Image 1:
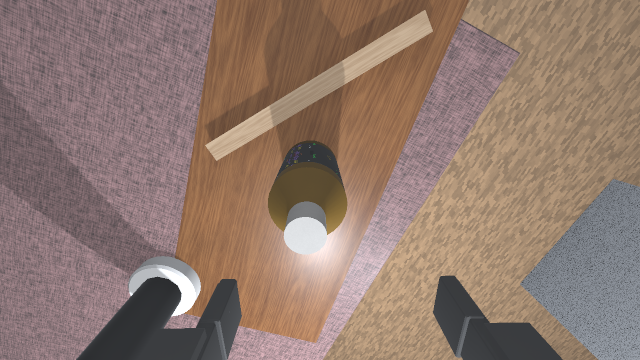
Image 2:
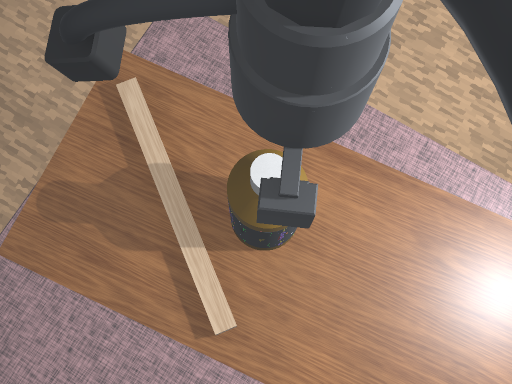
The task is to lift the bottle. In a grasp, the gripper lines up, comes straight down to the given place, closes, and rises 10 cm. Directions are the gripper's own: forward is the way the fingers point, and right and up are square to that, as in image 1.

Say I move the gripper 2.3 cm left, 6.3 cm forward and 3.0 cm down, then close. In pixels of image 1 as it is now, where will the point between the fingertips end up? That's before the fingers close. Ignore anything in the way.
(301, 264)

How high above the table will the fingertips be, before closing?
13.0 cm

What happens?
The fingers miss it, and close on air.

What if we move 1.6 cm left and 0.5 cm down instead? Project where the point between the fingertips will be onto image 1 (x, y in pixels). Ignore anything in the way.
(307, 304)
